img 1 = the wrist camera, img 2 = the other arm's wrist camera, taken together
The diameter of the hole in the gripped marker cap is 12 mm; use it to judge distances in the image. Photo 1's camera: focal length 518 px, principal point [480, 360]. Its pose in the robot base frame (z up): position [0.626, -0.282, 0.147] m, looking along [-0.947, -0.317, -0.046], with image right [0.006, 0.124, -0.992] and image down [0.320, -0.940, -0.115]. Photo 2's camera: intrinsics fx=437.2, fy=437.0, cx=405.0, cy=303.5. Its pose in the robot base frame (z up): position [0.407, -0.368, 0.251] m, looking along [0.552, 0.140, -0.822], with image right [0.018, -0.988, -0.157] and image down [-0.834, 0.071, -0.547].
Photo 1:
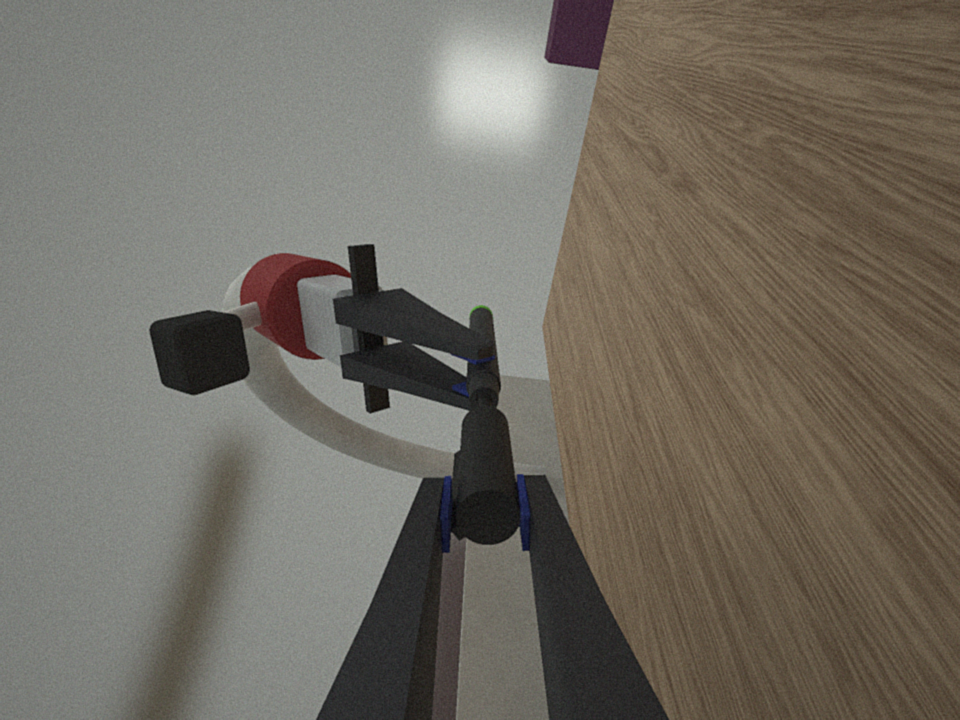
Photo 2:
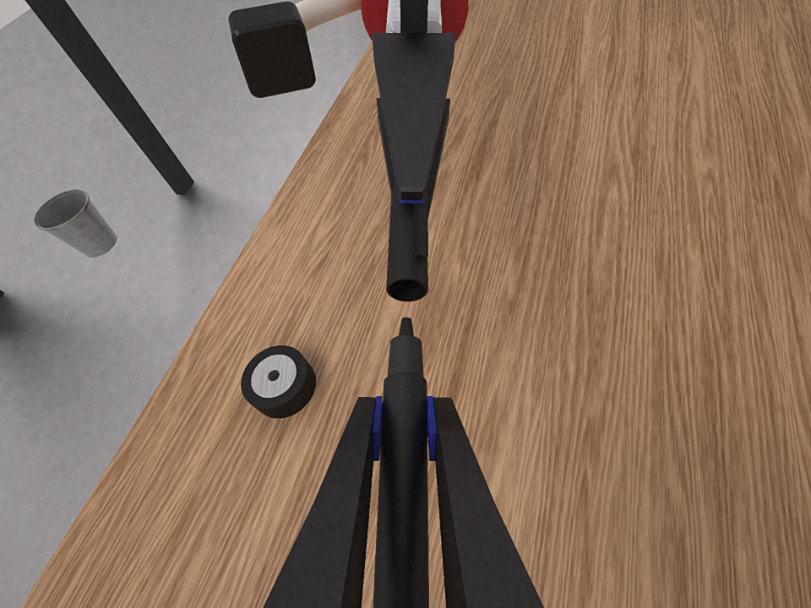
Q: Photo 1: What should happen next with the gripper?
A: It's lined up and straight, so slide it straight on.
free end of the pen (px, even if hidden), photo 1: [484, 410]
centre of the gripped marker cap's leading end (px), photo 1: [485, 426]
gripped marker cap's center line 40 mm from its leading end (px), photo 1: [487, 507]
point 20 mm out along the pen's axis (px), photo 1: [485, 440]
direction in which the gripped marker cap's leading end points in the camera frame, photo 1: [-0.01, -0.32, 0.95]
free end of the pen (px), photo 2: [406, 319]
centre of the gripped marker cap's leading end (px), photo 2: [407, 290]
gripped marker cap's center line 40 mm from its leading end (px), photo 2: [408, 204]
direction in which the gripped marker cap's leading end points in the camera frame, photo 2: [-0.02, 0.83, -0.55]
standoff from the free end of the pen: 11.2 mm
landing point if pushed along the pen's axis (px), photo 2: [406, 319]
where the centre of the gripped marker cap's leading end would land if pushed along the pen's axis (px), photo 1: [484, 410]
